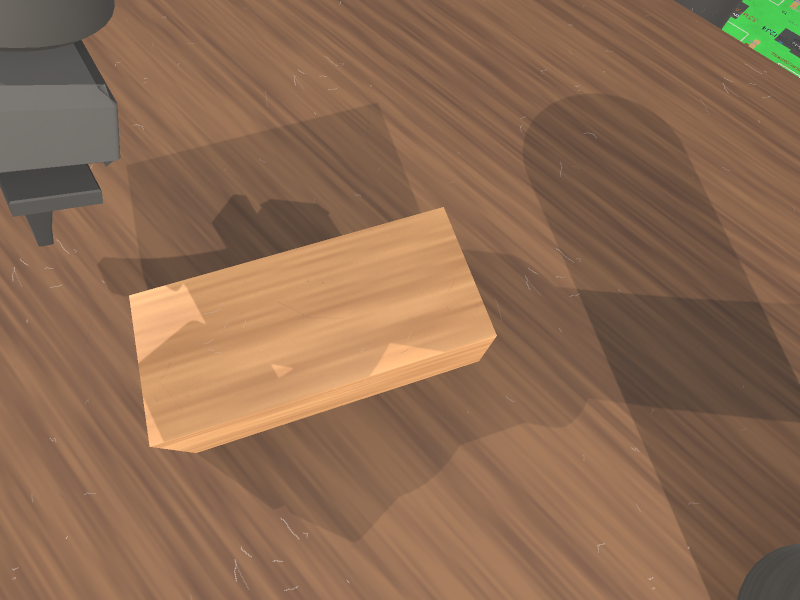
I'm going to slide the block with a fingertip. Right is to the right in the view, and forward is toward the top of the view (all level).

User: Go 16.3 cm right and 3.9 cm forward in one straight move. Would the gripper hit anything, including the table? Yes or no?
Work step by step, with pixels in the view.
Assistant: Path of the gripper's tip: (40, 231) to (415, 159)
Height above the table: 2.3 cm to 2.3 cm
Nothing is in the way.
Answer: No
